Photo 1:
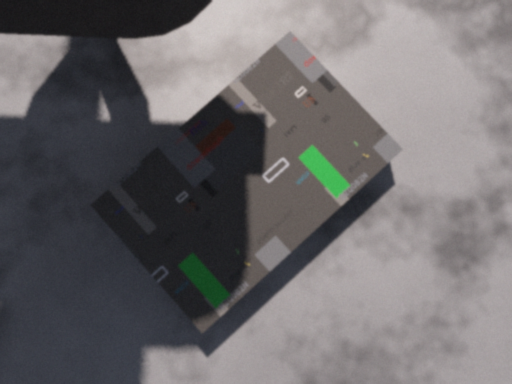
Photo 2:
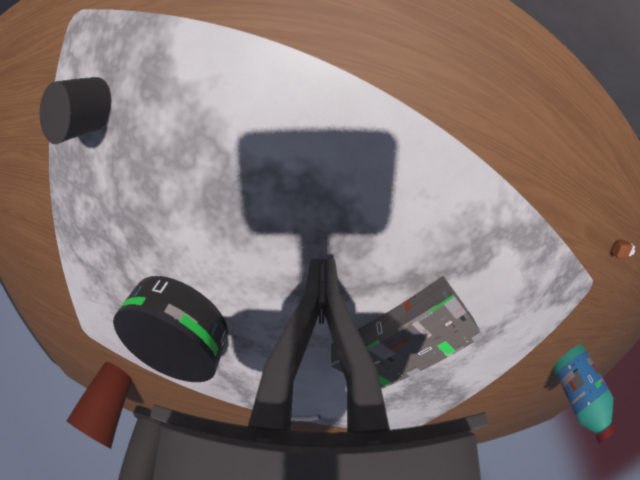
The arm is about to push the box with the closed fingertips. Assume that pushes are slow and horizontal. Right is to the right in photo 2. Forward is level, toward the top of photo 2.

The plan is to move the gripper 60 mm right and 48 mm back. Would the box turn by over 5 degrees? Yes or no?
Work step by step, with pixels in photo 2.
The push goes from (322, 271) to (409, 327).
In photo 2, it goes mostly right.
The center of mass is at (407, 343).
The push's line passes above the center of mass.
Pushing right, above the center of mass, turns it clockwise.
Answer: Yes
